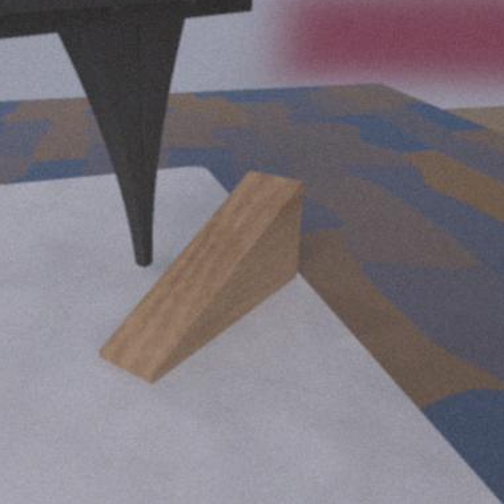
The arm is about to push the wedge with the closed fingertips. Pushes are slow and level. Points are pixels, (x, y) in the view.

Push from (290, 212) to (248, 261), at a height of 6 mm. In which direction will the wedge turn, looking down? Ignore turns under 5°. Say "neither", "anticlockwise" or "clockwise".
neither
